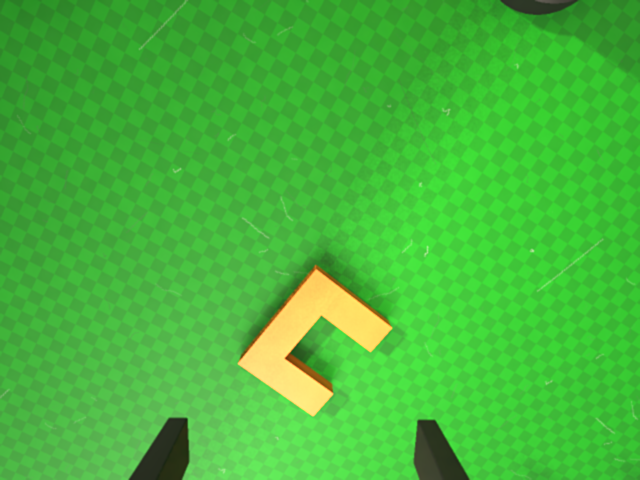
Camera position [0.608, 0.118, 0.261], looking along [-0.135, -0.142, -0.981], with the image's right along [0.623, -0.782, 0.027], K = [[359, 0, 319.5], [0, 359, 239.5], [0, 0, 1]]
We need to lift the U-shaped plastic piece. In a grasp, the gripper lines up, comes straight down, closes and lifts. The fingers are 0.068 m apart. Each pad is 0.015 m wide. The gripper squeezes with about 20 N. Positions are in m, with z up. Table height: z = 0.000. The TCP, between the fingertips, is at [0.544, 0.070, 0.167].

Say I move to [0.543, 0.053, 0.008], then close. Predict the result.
It slips out as the fingers close.

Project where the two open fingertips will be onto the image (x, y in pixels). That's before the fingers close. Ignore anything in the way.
[279, 294] and [370, 296]

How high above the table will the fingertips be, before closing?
0.008 m
